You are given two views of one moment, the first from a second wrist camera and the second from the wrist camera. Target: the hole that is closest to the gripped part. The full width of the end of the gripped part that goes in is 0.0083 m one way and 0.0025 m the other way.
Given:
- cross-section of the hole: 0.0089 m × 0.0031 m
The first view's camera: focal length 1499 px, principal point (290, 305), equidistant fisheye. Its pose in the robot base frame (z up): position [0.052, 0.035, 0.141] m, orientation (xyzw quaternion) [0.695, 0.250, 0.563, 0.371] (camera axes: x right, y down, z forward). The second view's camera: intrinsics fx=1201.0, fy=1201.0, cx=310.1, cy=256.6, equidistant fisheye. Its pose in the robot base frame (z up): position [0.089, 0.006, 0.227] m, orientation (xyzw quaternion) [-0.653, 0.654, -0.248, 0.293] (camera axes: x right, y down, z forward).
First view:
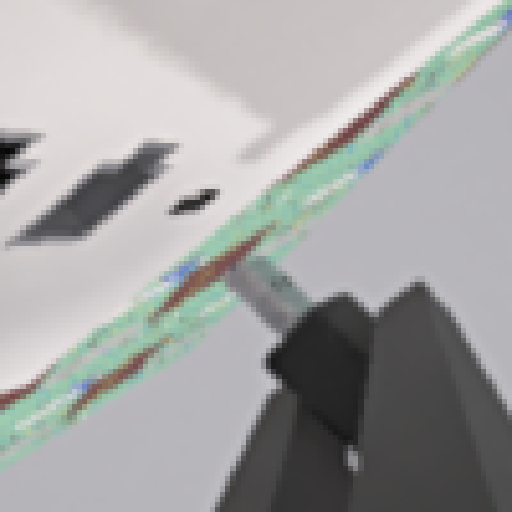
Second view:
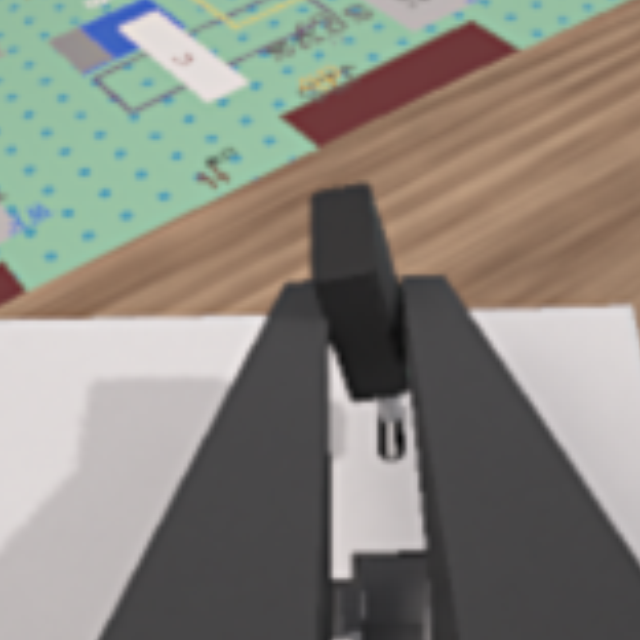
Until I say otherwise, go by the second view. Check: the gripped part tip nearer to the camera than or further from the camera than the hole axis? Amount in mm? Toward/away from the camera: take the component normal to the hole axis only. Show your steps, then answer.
The second view: leading end at (390, 394), hole at (391, 429)
The first view: leading end at (242, 266), hole at (194, 202)
Let g be the gap along the axis, d the offset away from the second view's camera, and s the offset to the right in the second view
s ≈ 0.0 mm
In the second view it looks 3.8 mm out along the axis: 0.6 g + 0.8 d = 3.8
In the first view it looks 6.5 mm out along the axis: 0.98 g + 0.18 d + 0.04 s = 6.5
Solving: g = 6.7 mm, d = -0.3 mm
So: Nearer, 0.3 mm

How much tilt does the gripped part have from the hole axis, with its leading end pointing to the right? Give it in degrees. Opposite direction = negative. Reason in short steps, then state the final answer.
Leading end at (390, 394)
20 mm back along its center line: (352, 265)
If it were straight, that would be at (388, 265)
The difference has a component of 36.3 px to the left
At about 10.36 px/mm, that's 36.3 / 10.36 = 3.5 mm
Its back end leans asin(3.5 / 20) = 10° that way, so its leading end points to the right
So: 10

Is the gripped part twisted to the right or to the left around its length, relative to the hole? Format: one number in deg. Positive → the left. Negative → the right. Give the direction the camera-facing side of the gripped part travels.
-2

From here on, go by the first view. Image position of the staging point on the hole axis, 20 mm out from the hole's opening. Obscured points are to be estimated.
(340, 397)

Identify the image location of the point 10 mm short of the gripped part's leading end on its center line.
(331, 350)

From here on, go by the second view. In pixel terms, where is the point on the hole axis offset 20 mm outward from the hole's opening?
(389, 310)

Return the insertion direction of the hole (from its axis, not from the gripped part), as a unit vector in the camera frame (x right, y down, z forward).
[0.06, 0.71, 0.71]

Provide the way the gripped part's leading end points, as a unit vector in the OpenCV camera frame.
[0.23, 0.71, 0.67]

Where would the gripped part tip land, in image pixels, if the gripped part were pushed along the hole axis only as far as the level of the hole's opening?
(391, 431)

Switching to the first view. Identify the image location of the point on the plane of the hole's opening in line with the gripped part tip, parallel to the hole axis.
(193, 202)

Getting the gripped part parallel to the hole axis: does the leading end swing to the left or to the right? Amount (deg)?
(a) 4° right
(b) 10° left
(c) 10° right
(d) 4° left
c

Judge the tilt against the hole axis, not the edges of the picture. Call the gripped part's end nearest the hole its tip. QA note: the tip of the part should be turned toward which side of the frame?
Right
